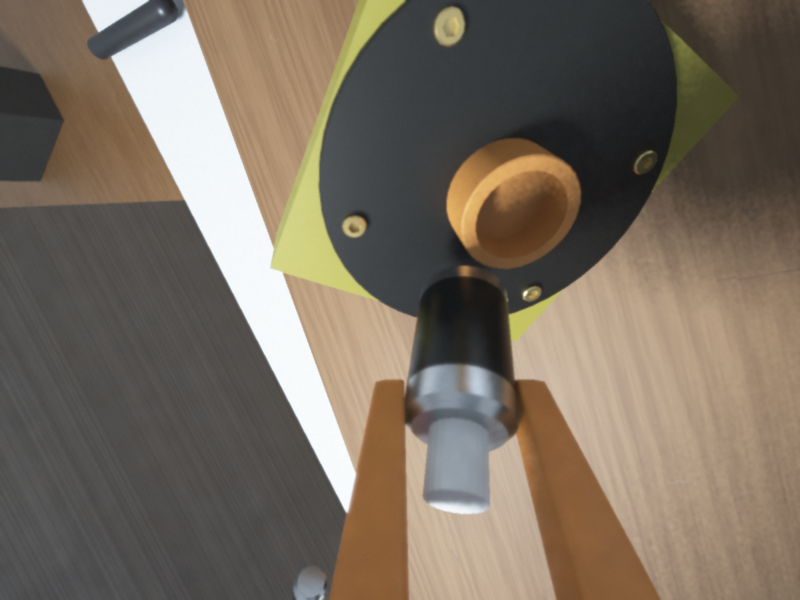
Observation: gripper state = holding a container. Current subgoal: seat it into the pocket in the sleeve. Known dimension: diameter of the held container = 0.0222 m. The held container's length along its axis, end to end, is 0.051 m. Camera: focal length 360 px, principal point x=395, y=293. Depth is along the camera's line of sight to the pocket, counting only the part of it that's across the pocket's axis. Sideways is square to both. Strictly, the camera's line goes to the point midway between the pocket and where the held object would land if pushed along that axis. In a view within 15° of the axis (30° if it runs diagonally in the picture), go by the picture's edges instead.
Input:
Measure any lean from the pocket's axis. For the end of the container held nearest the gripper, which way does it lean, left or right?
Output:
left

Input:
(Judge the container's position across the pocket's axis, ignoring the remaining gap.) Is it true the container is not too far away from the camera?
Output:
No

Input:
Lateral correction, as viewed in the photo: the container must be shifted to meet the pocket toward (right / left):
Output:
Right

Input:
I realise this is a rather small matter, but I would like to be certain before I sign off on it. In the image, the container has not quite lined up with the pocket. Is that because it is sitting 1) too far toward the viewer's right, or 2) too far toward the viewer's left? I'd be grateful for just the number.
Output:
2
